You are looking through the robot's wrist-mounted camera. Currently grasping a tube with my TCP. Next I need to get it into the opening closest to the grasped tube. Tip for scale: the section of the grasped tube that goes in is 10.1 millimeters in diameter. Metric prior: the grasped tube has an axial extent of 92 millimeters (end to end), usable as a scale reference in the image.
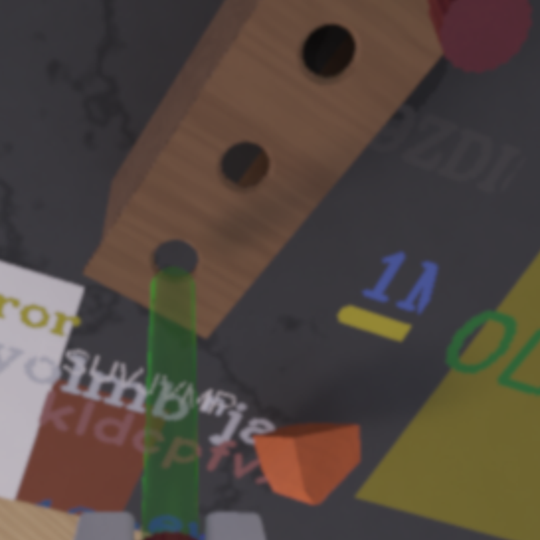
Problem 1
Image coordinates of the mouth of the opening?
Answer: (176, 261)
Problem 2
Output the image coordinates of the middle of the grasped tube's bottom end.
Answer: (173, 283)
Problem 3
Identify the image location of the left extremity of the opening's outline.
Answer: (153, 259)
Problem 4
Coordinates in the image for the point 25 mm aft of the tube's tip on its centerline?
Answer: (172, 351)
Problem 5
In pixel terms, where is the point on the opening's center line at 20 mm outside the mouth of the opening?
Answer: (172, 312)
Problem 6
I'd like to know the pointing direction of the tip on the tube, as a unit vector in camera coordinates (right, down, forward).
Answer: [-0.01, -0.73, 0.68]
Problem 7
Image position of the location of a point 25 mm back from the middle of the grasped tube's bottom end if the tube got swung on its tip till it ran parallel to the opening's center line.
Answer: (167, 352)
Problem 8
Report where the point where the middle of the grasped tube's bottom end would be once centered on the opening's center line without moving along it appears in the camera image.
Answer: (174, 283)
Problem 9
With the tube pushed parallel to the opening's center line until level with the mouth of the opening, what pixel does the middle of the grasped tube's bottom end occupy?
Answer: (174, 261)
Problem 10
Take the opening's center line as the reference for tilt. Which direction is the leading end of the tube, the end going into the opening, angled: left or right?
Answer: left
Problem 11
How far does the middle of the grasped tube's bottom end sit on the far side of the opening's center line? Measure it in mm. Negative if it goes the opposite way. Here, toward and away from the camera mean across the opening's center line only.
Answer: 0.0
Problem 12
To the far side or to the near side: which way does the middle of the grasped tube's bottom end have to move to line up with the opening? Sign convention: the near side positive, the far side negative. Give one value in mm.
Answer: 0.0
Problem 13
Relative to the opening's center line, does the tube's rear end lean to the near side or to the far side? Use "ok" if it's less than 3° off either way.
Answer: ok
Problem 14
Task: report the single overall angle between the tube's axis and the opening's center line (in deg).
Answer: 2
